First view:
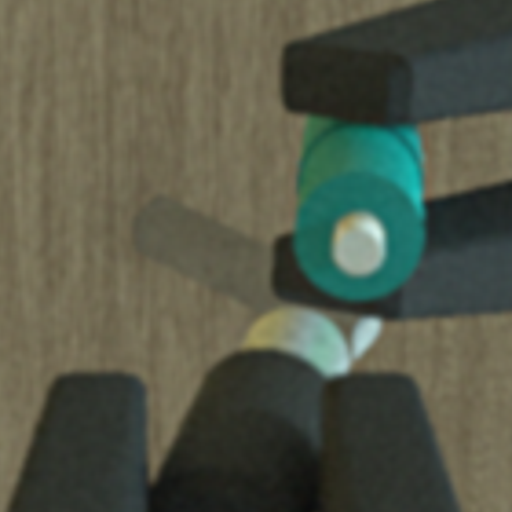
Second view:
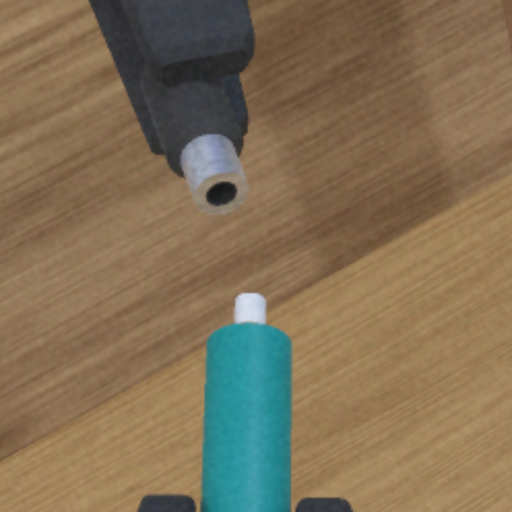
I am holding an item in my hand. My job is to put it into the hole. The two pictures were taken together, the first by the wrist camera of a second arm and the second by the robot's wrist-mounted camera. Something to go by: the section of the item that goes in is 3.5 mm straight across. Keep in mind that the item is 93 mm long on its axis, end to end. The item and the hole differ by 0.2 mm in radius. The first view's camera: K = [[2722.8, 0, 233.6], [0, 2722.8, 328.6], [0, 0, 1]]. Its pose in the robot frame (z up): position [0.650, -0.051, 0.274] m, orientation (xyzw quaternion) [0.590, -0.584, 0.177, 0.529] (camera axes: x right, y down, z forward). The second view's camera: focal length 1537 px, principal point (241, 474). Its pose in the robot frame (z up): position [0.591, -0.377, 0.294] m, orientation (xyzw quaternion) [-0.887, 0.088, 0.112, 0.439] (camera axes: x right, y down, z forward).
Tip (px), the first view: (358, 251)
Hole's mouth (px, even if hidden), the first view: (297, 354)
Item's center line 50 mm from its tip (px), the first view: (361, 147)
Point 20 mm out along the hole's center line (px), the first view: (353, 224)
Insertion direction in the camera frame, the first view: [-0.22, 0.47, -0.85]
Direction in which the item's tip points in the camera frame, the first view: [-0.05, 0.22, -0.97]
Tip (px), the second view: (250, 300)
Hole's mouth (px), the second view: (221, 193)
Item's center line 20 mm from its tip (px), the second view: (246, 454)
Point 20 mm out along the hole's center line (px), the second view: (265, 310)
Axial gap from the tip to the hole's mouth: 19 mm
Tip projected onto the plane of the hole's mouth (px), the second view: (210, 191)
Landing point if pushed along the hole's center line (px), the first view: (307, 374)

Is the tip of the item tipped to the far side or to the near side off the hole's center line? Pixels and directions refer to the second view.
Near side

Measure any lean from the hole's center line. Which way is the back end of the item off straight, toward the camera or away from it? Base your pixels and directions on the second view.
Away from the camera, by 6°.

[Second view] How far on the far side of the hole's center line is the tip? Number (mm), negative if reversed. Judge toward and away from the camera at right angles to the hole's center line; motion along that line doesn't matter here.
-1

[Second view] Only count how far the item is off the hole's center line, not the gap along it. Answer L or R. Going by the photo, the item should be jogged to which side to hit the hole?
R

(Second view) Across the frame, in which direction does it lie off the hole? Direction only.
left

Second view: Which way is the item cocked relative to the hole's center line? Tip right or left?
Right

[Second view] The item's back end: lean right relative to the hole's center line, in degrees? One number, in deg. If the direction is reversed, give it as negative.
-18
